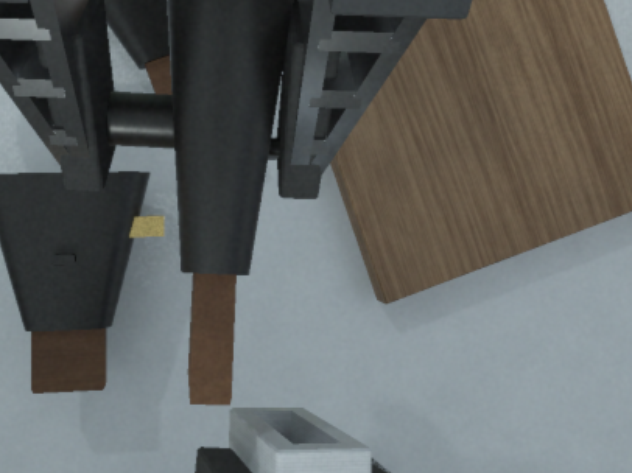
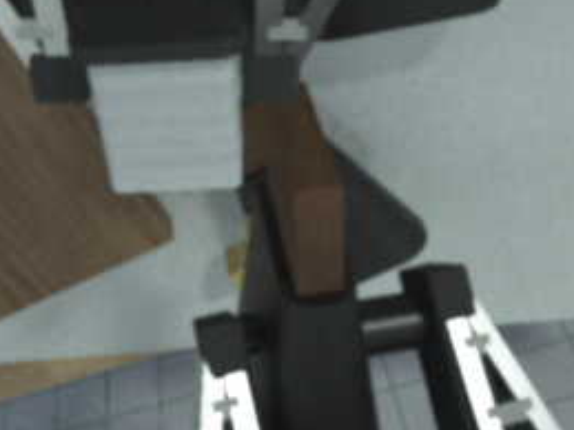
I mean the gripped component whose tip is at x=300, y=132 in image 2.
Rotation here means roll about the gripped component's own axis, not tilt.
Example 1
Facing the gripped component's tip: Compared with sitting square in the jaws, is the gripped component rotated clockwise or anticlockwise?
Clockwise

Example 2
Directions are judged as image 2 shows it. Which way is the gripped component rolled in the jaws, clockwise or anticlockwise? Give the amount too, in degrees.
5° clockwise
